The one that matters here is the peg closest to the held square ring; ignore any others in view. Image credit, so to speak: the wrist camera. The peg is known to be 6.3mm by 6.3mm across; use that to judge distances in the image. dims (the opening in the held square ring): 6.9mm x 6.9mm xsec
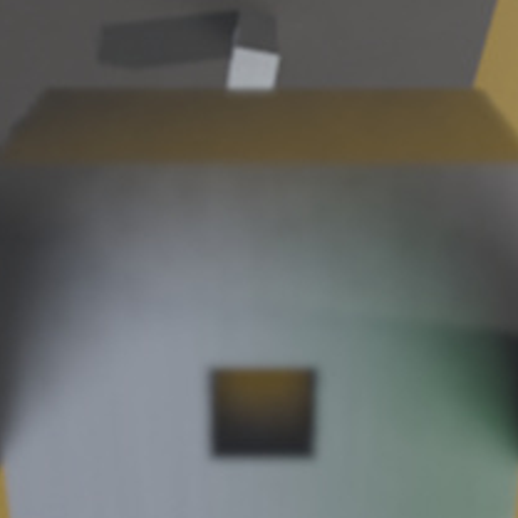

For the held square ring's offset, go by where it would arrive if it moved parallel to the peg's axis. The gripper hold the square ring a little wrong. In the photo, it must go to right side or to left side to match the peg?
Left side

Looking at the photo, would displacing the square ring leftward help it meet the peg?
Yes

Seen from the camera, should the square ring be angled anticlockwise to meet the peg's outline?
No

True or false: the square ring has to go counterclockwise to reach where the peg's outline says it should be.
False.
